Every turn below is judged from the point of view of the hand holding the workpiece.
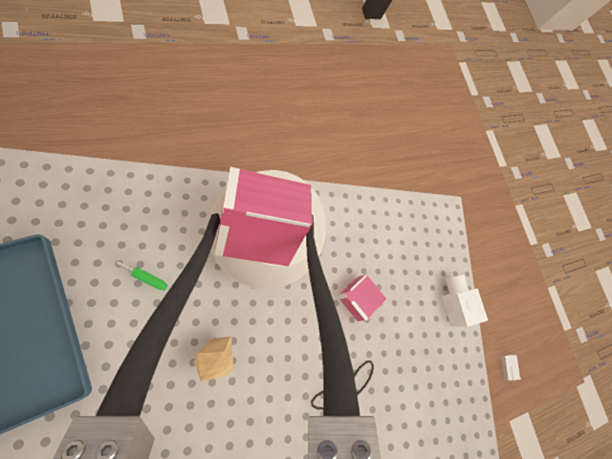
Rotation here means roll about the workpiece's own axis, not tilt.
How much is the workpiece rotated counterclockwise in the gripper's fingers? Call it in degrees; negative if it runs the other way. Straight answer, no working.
-17.8
